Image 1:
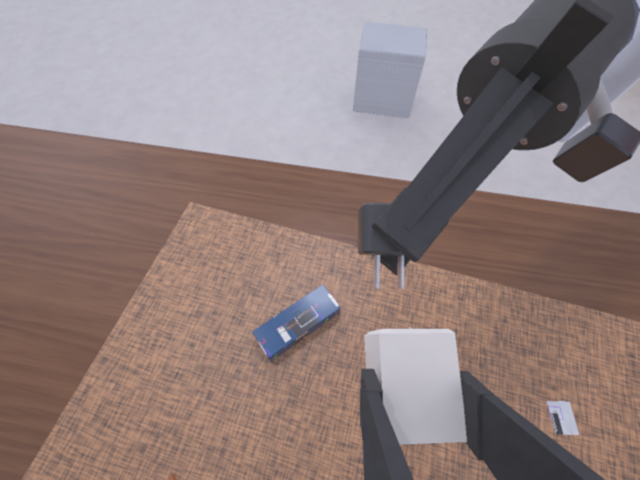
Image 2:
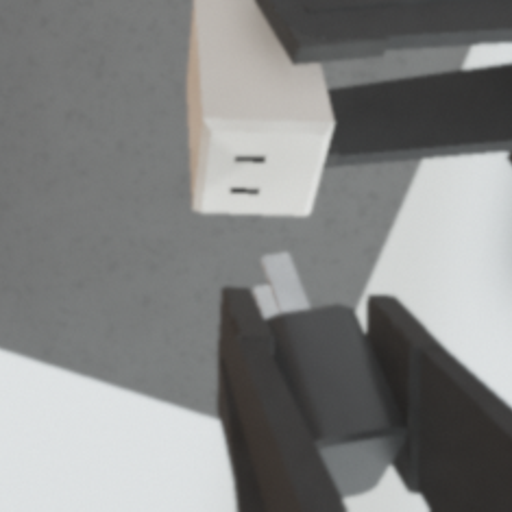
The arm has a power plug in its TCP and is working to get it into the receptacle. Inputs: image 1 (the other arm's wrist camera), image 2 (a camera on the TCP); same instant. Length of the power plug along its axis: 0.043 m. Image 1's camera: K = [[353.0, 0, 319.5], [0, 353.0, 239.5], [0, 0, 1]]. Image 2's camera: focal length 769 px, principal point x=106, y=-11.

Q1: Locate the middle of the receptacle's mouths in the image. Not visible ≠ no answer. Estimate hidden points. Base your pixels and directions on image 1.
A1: x=403, y=330
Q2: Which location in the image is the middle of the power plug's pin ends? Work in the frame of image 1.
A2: x=388, y=288
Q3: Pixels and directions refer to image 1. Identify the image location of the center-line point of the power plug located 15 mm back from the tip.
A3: x=388, y=259
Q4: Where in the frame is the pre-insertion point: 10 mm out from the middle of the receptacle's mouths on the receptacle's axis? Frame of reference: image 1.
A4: x=402, y=310
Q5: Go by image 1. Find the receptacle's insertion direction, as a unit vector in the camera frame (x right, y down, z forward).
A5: [0.01, 0.96, -0.29]
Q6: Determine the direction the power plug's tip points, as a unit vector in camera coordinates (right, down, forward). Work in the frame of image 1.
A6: [-0.02, 1.00, -0.09]
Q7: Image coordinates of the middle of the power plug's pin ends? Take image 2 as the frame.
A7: x=270, y=270
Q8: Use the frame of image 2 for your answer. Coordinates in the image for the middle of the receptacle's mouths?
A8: x=247, y=175
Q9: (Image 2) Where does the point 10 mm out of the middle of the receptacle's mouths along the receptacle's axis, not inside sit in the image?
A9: x=251, y=210
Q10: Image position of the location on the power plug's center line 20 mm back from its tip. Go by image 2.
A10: x=300, y=355
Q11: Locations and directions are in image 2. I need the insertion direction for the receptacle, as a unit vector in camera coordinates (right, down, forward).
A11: [0.04, -0.63, 0.77]
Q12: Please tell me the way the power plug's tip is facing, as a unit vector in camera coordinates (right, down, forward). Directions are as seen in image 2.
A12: [-0.16, -0.62, 0.77]
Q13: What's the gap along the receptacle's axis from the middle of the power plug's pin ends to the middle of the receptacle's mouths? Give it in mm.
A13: 21 mm
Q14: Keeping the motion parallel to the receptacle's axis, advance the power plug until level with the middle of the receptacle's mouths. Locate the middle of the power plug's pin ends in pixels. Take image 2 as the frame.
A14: x=260, y=194
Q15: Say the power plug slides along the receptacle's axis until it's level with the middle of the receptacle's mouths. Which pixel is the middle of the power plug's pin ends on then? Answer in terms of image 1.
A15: x=391, y=330
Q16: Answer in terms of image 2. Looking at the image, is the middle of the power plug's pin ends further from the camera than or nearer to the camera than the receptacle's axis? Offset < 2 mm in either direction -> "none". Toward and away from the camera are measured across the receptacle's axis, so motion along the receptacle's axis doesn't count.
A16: further
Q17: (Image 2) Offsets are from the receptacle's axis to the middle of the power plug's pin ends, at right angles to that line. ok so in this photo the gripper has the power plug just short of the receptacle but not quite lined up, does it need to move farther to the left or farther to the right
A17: farther to the left
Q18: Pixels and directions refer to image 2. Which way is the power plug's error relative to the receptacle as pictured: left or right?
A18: Right
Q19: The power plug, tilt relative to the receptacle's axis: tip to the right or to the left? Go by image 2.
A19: left
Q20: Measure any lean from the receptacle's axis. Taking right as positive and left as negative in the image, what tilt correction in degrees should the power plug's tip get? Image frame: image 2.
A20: 11.7°
